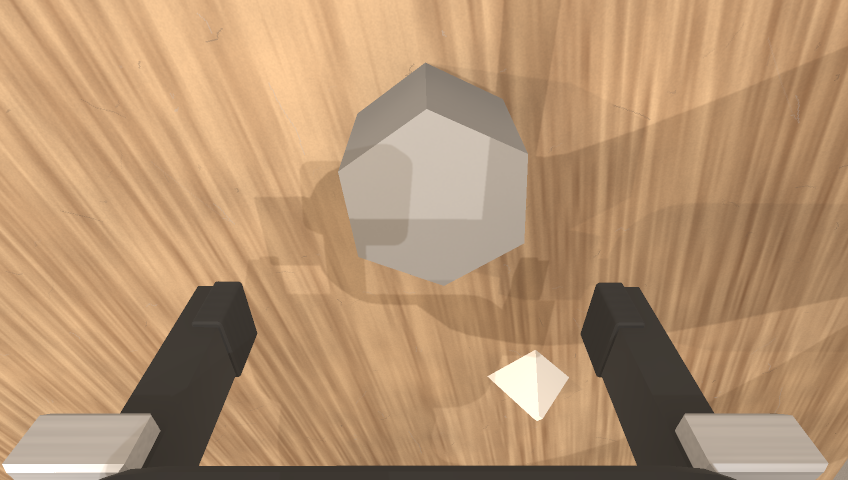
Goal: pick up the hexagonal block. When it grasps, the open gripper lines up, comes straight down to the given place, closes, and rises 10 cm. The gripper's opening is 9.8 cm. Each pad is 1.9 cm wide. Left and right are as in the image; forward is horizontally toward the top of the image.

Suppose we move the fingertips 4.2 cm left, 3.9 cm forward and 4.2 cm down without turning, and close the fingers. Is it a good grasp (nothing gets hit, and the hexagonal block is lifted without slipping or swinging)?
No.

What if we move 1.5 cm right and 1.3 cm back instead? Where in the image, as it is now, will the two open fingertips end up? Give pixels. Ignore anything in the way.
(309, 338) and (626, 339)

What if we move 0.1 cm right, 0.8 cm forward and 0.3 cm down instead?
(250, 280) and (594, 281)

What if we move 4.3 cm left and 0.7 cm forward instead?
(92, 290) and (442, 291)

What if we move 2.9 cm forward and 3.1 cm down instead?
(260, 169) and (576, 171)

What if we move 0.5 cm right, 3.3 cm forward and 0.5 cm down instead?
(246, 202) and (630, 203)

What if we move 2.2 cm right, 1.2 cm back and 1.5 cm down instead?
(337, 301) and (630, 302)
